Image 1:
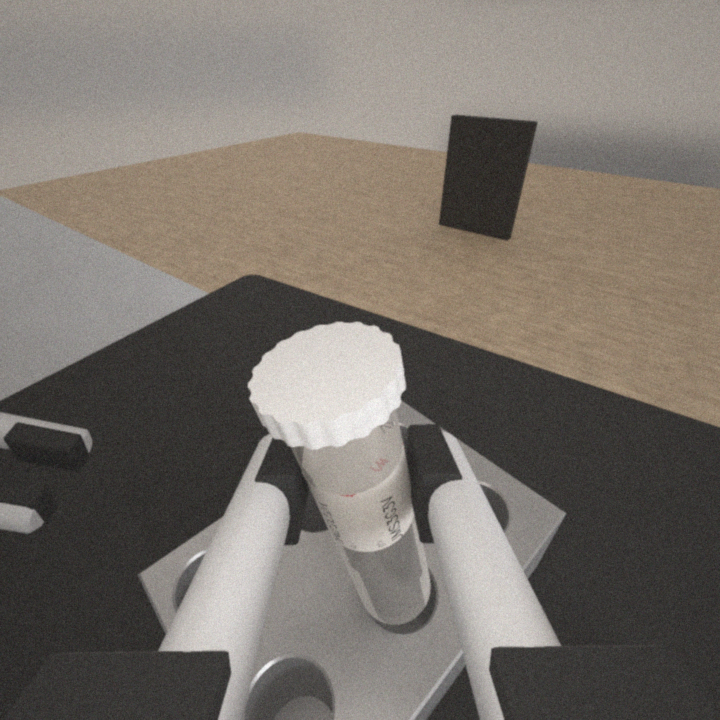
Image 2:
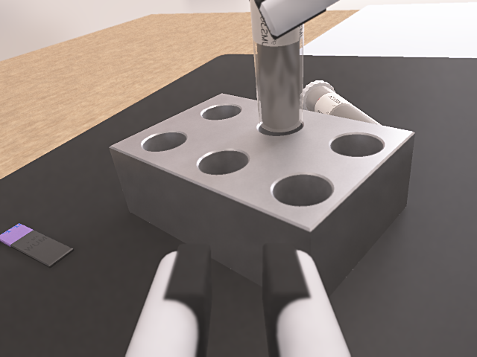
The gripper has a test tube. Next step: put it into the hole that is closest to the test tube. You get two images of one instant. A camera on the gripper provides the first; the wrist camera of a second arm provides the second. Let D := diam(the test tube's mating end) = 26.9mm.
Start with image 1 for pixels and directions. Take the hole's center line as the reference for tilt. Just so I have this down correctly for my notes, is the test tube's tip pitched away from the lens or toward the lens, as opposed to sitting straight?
Away
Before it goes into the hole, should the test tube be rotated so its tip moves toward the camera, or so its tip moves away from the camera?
It should be rotated so its tip moves toward the camera.
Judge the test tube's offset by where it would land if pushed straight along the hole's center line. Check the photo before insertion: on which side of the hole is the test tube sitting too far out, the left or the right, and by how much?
The left, 2 mm
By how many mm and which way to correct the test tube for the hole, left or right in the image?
2 mm right
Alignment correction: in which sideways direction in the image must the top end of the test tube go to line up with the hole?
Right
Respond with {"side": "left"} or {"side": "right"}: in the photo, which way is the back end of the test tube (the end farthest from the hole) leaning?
{"side": "left"}
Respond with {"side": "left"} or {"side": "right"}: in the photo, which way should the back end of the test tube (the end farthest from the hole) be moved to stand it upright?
{"side": "right"}
